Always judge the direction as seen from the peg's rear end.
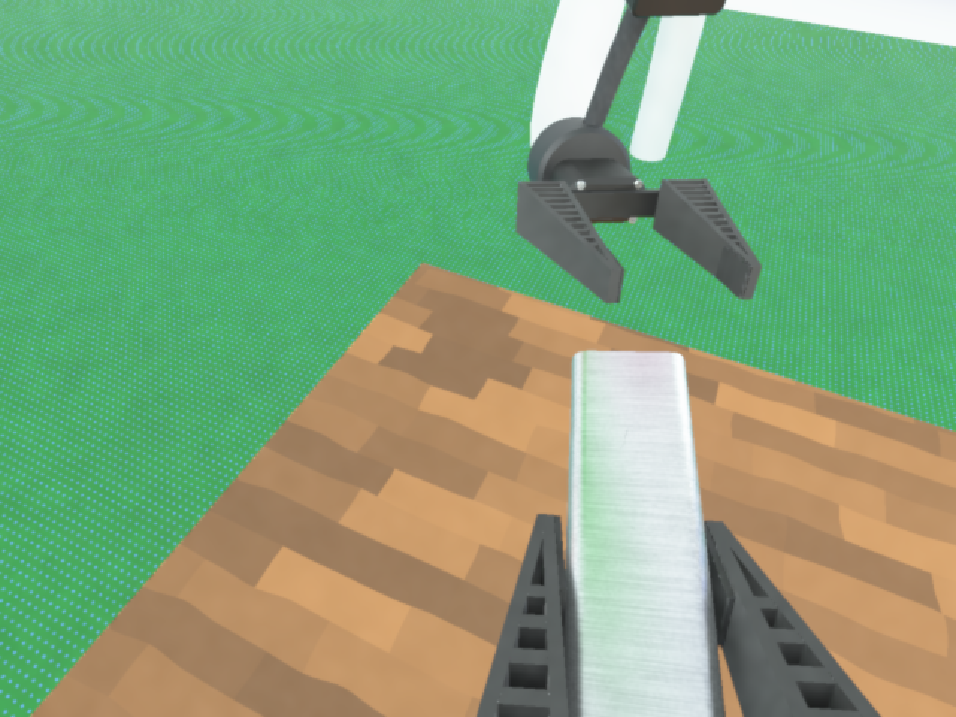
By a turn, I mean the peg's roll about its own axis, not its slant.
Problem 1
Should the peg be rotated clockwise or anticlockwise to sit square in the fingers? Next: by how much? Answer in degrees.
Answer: Clockwise, 4°
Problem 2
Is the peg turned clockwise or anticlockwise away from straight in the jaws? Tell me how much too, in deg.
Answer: Anticlockwise, 4°
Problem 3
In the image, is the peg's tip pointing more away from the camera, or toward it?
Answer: Away
